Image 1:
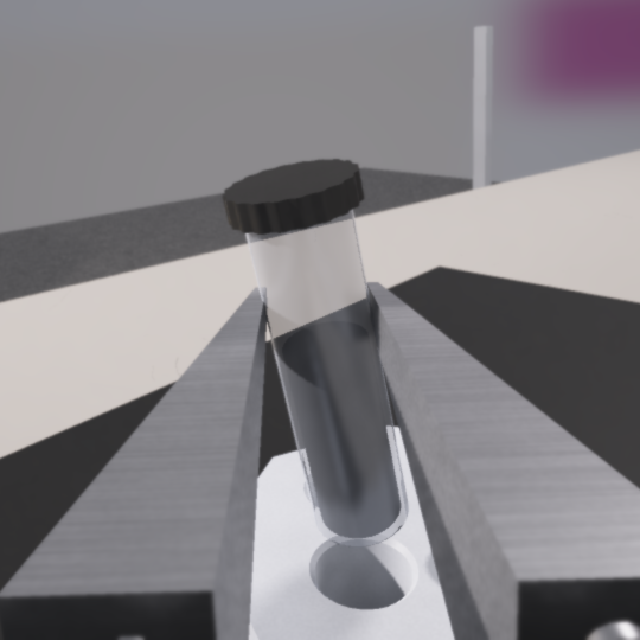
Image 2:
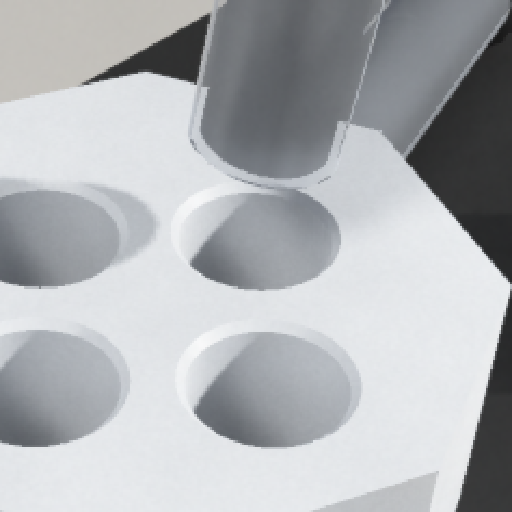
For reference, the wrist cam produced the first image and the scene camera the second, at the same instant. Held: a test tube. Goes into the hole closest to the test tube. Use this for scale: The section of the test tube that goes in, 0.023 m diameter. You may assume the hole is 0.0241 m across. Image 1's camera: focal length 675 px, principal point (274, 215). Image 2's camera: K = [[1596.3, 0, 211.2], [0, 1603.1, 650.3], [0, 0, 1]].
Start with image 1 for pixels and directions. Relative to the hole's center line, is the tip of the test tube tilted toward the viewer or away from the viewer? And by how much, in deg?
away, 6 degrees

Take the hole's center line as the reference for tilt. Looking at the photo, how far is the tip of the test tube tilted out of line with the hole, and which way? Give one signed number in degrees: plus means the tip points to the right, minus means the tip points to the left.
8°

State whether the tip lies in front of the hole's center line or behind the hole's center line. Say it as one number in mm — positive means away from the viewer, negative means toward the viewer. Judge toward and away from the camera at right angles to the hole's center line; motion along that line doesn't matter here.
0.1

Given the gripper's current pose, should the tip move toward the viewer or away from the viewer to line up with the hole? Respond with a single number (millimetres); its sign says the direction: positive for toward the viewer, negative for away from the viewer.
0.1
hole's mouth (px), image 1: (363, 567)
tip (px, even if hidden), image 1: (361, 513)
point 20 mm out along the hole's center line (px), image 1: (360, 495)
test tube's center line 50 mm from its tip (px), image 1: (322, 331)
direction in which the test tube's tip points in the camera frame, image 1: [0.21, 0.93, 0.29]
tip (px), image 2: (262, 150)
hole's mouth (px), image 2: (255, 233)
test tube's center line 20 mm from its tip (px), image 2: (293, 21)
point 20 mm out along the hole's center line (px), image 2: (265, 121)
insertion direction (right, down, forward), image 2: [-0.05, 0.61, 0.79]
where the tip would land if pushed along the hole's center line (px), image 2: (255, 234)
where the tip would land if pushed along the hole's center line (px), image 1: (363, 567)
